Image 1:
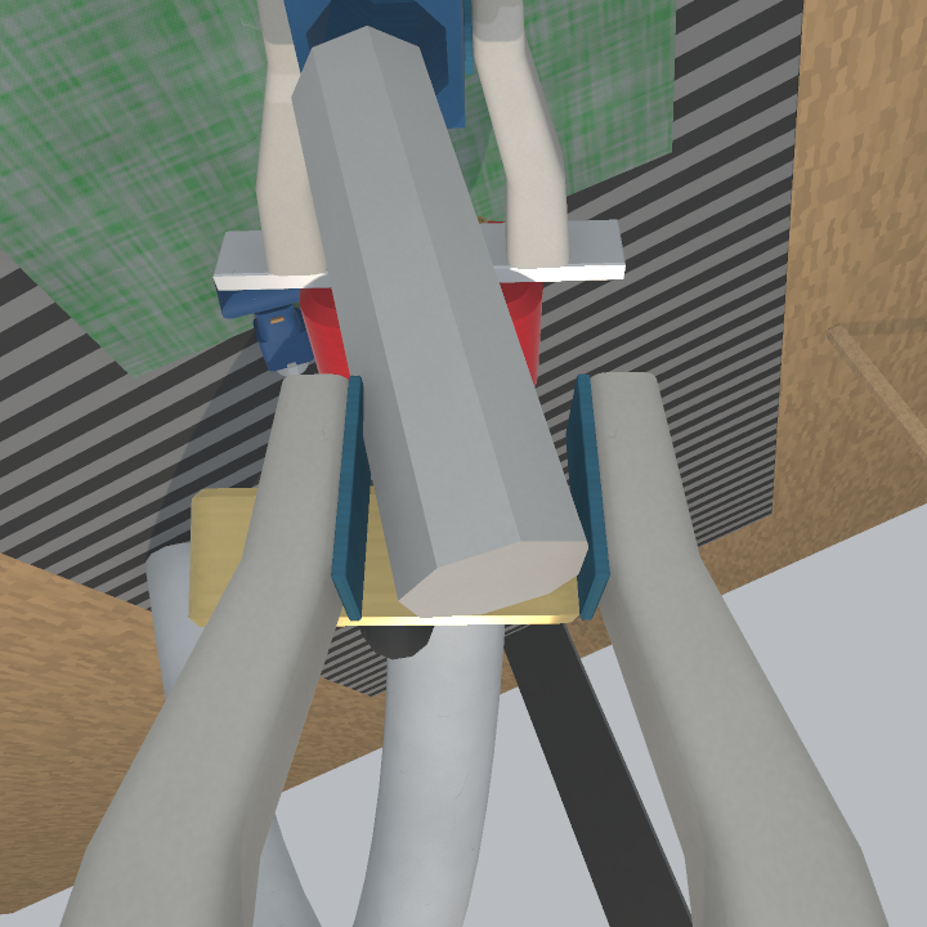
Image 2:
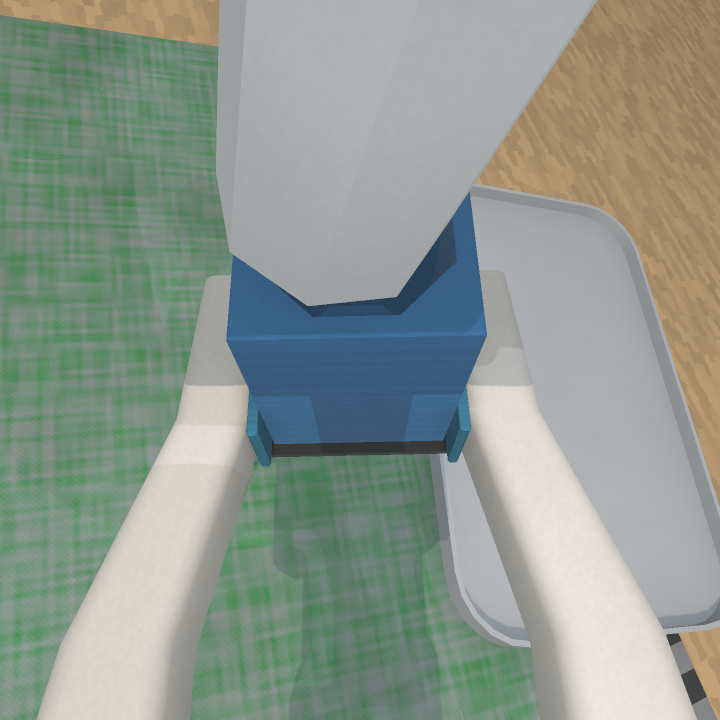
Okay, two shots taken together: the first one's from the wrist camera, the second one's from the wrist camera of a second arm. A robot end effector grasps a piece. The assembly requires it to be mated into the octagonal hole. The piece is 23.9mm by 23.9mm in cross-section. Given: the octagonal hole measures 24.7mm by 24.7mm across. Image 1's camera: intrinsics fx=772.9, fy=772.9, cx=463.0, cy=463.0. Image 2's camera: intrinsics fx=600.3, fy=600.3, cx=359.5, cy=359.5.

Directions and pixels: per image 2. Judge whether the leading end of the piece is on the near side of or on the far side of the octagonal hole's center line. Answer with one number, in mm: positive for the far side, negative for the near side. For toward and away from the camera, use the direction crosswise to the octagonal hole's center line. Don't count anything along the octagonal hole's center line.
-2.1

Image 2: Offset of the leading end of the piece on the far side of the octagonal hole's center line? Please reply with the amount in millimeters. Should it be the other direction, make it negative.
-2.1

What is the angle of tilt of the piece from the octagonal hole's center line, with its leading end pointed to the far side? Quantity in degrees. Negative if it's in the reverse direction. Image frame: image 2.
+5

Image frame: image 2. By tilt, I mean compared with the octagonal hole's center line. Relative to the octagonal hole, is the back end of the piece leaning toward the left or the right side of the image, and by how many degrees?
Toward the right side, 13 degrees

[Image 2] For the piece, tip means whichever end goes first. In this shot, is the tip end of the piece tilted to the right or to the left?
It's tilted to the left.

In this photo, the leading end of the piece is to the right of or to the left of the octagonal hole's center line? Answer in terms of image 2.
Left

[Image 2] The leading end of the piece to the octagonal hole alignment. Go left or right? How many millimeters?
Right, 2.7 mm
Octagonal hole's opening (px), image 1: (379, 58)
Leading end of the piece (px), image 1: (364, 95)
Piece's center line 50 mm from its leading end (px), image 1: (424, 313)
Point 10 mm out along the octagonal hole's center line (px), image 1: (376, 92)
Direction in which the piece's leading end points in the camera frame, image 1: [-0.24, -0.86, 0.44]
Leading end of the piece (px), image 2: (330, 205)
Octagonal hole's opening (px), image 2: (354, 228)
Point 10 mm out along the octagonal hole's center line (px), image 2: (353, 172)
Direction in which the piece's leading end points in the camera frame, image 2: [-0.23, 0.34, 0.91]
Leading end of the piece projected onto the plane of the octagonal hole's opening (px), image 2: (333, 243)
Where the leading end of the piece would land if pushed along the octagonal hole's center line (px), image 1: (366, 71)
